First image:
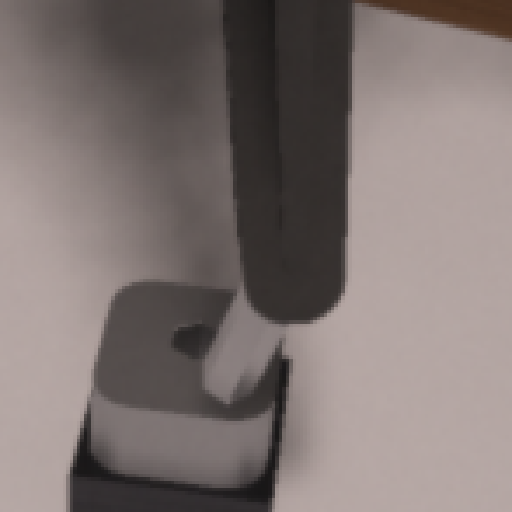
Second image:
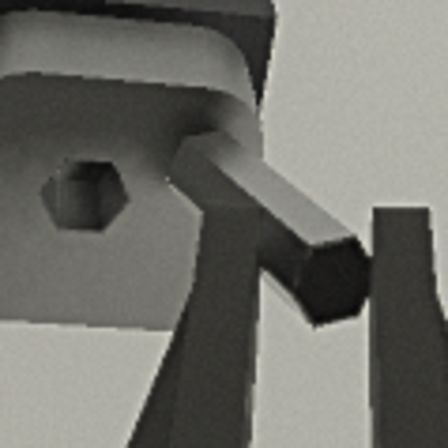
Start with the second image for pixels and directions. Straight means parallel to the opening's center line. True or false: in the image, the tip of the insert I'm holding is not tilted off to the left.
False
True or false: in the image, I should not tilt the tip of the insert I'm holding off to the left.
True
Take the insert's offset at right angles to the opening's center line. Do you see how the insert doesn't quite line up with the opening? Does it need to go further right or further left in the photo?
It needs to go further left.
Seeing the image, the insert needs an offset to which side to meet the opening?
The left
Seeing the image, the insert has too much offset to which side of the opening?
The right
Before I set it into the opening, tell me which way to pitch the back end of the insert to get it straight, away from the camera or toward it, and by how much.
Away from the camera by 9°
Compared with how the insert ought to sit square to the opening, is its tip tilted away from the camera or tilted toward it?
Away from the camera
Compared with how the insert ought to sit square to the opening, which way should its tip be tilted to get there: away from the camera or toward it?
Toward it
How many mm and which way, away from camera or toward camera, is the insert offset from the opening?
3 mm toward the camera.
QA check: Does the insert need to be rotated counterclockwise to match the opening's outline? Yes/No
No
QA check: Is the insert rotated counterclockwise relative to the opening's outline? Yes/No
Yes
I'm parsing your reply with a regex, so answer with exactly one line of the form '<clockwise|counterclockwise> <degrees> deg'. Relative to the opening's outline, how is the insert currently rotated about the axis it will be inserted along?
counterclockwise 9 deg
